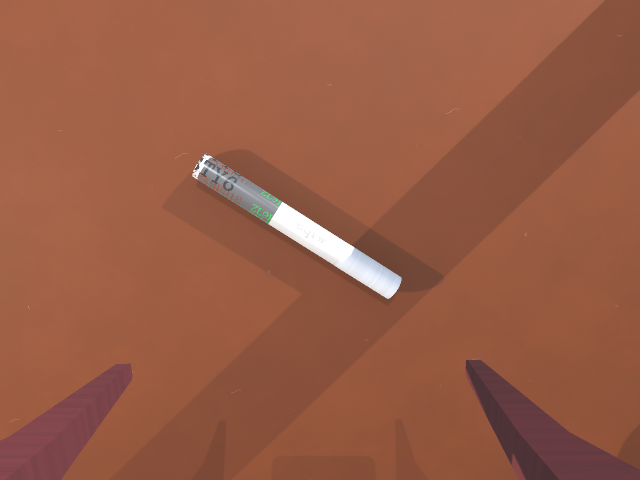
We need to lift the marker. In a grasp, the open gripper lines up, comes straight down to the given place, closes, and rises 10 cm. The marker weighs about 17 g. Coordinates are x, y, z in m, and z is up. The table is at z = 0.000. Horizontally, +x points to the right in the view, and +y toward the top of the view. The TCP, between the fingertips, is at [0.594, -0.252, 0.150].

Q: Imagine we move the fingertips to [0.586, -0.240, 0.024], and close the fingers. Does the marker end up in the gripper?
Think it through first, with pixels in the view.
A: Open fingertips: [214, 233] and [382, 230]
Their height above the table: 0.024 m
Way in: clear.
Between the pads: nothing. They close 0.007 m short of it.
Answer: No

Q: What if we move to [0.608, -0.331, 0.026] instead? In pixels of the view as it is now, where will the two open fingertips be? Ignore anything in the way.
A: [257, 375] and [413, 374]

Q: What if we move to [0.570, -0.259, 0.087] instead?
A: [143, 308] and [363, 305]

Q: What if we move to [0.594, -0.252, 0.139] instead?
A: [147, 351] and [454, 348]

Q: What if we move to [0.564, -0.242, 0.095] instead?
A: [117, 277] and [351, 273]

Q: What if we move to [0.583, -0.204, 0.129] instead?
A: [110, 198] and [420, 192]
